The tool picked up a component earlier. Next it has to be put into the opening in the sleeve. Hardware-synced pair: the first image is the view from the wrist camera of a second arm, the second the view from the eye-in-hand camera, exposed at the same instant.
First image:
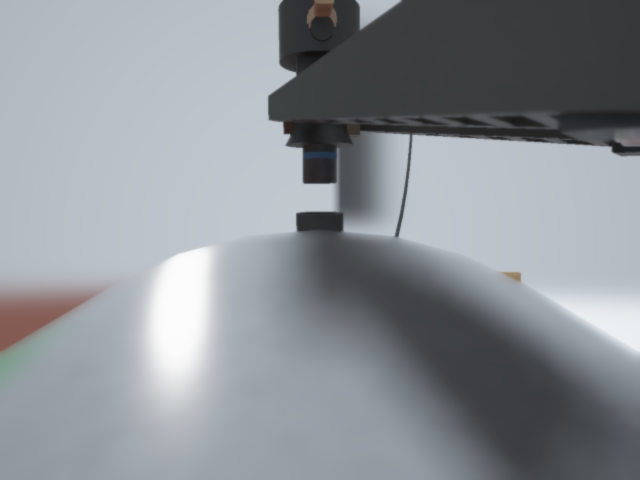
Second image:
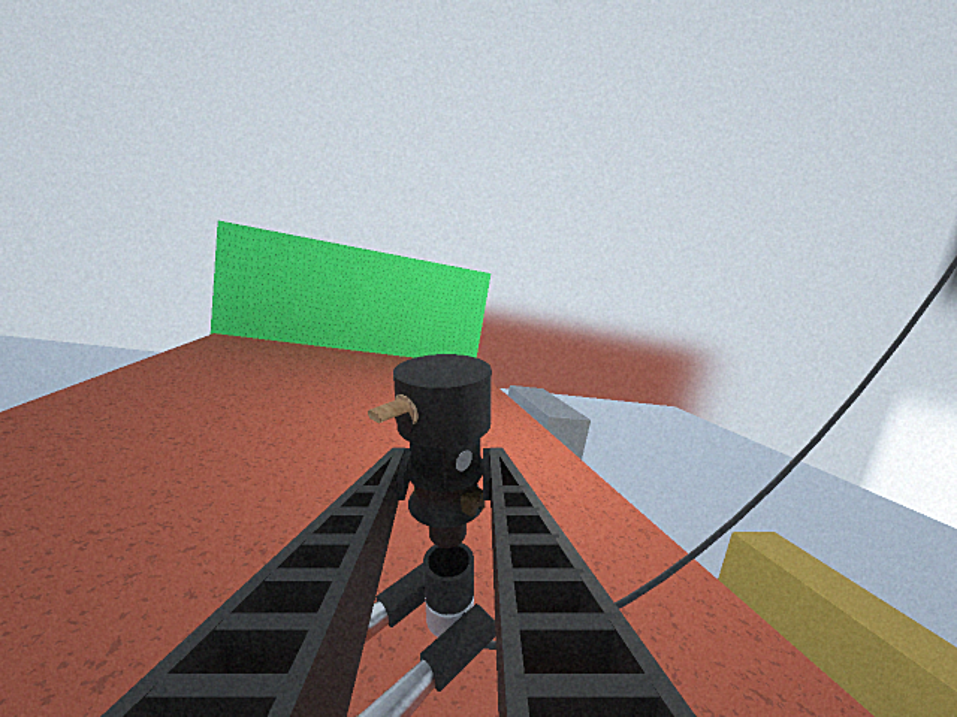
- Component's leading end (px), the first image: (319, 183)
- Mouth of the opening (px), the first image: (319, 213)
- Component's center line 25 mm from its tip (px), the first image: (319, 109)
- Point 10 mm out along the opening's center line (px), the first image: (319, 184)
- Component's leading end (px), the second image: (447, 534)
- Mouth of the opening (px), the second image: (448, 559)
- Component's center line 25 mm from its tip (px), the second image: (445, 467)
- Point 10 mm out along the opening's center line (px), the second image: (447, 535)
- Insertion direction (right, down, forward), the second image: [0.00, 0.95, 0.32]
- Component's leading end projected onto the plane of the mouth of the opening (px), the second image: (448, 559)
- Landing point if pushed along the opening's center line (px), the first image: (319, 213)
